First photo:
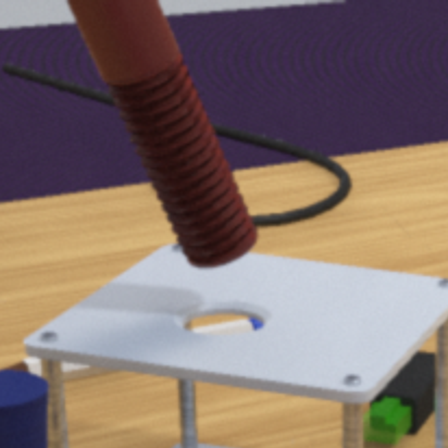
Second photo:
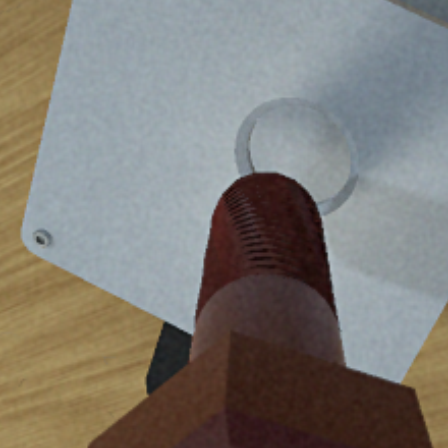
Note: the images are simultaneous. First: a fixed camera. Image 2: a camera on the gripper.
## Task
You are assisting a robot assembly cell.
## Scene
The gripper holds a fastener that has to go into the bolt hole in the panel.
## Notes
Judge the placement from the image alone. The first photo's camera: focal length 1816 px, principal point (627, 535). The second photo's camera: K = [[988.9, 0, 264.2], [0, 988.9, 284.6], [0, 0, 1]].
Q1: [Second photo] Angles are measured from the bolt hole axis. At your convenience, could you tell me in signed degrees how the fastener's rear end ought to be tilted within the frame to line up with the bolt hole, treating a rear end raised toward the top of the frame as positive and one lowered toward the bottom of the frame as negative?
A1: -10°
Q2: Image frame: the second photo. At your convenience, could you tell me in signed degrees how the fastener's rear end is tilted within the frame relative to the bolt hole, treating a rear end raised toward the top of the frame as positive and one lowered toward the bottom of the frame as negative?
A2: +10°
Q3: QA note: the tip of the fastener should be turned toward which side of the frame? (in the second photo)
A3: Right
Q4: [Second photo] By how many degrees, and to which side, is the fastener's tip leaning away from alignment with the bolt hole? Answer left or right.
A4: 19 degrees, left
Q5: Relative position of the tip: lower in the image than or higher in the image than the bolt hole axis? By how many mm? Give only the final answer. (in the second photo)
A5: 5 mm lower
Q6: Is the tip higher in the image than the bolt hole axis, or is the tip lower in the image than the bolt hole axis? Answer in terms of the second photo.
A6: Lower
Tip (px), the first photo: (223, 248)
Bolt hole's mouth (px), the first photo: (223, 317)
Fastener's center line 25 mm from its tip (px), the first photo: (185, 163)
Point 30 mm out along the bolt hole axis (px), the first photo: (218, 203)
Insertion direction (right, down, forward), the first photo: [-0.06, 0.89, 0.45]
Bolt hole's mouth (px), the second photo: (295, 160)
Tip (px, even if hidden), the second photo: (266, 223)
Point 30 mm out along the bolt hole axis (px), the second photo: (241, 229)
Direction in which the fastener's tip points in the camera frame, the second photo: [0.00, -0.36, 0.93]
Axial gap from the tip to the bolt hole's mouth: 17 mm
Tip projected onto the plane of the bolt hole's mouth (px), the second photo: (294, 185)
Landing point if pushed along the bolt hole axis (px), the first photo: (225, 310)
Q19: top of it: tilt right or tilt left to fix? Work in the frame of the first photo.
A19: right
